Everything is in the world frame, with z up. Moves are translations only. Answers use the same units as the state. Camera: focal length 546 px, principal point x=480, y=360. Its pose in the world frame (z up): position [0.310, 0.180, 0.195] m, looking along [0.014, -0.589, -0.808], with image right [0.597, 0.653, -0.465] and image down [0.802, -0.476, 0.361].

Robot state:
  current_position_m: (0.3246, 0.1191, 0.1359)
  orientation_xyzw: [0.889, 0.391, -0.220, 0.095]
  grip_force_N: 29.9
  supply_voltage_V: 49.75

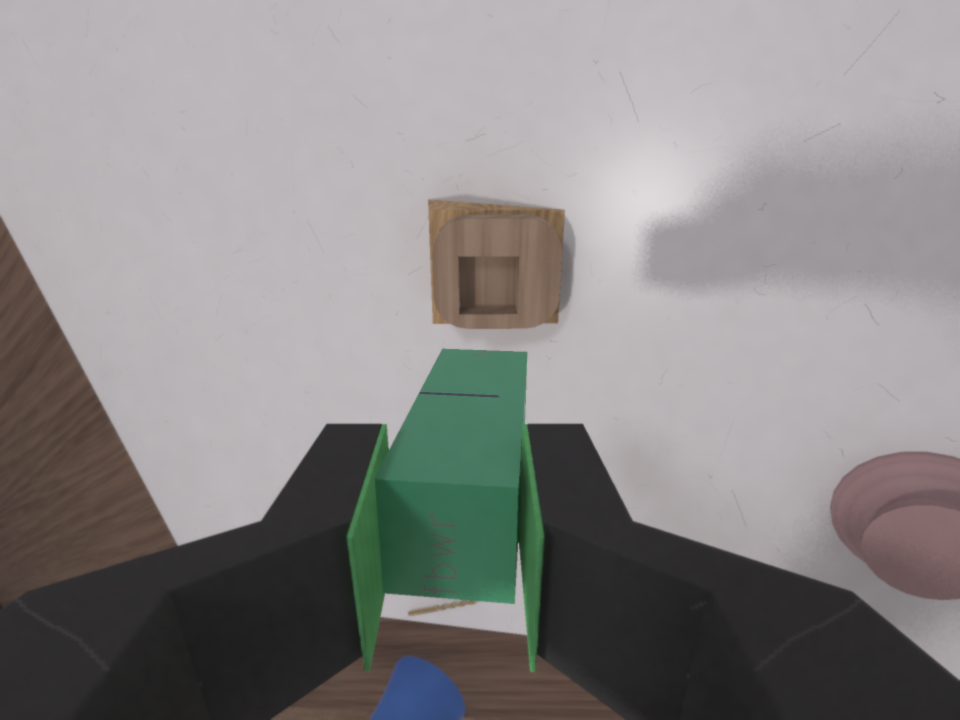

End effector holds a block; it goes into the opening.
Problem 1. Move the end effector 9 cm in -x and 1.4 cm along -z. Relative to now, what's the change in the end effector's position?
(-0.0900, 0.0000, -0.0140)
